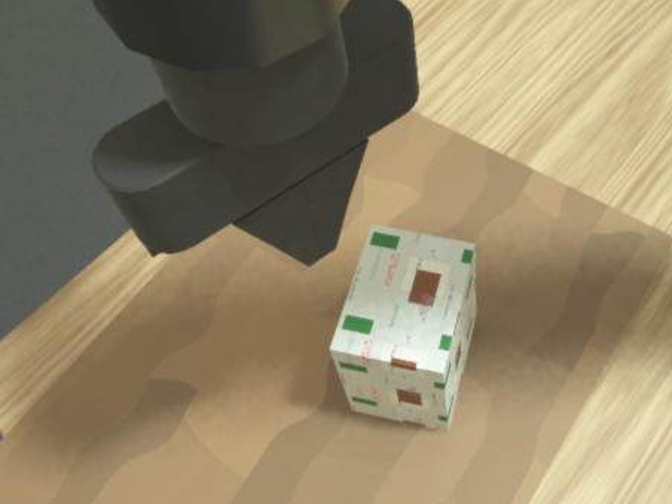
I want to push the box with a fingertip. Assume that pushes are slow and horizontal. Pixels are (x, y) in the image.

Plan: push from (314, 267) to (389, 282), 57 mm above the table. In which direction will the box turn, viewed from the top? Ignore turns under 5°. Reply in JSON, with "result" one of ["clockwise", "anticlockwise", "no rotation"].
{"result": "clockwise"}
